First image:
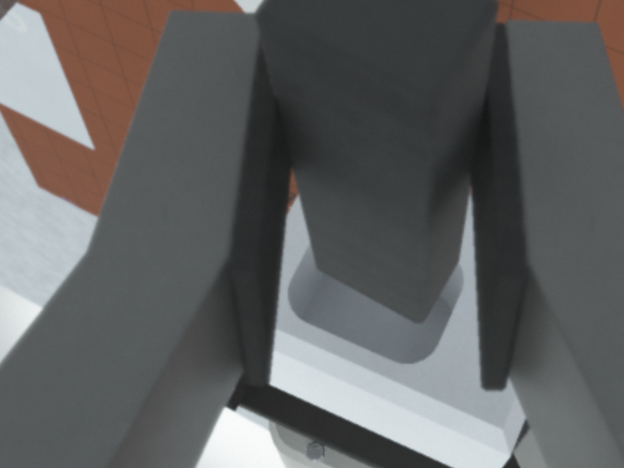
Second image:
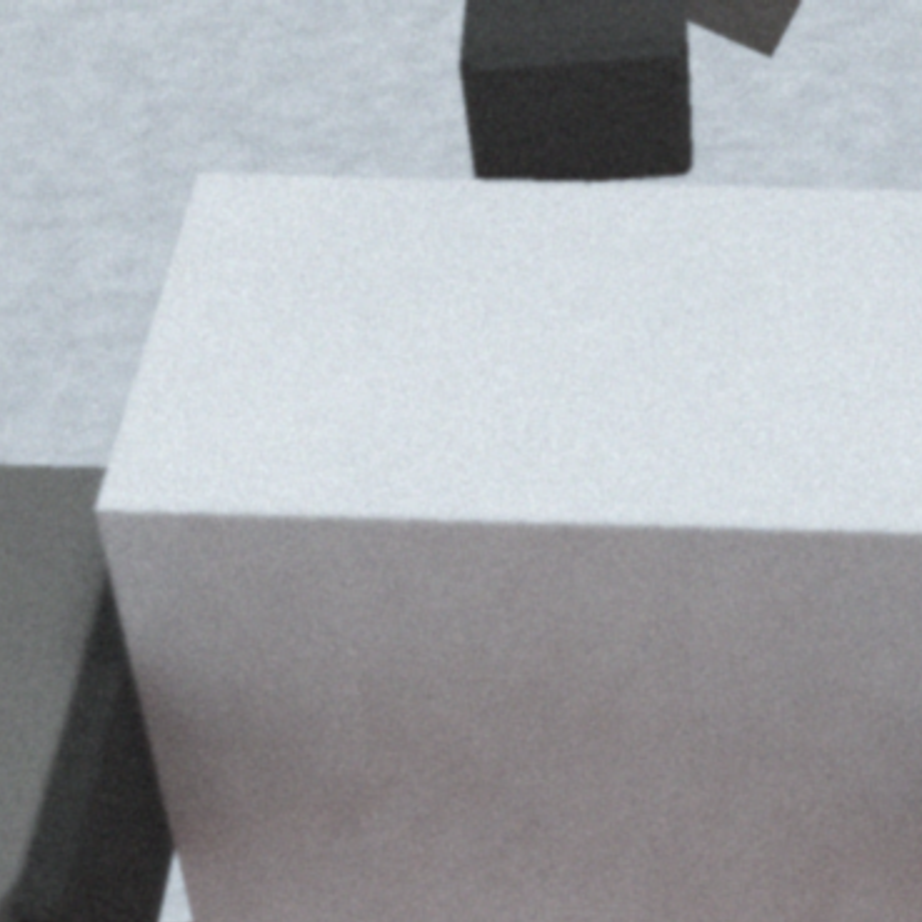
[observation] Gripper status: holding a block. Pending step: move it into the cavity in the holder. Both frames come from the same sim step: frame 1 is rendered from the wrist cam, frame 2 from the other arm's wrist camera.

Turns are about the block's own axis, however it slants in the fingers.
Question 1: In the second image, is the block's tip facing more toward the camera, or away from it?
Toward

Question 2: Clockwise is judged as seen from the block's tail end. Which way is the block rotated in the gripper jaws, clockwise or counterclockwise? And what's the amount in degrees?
29 degrees clockwise
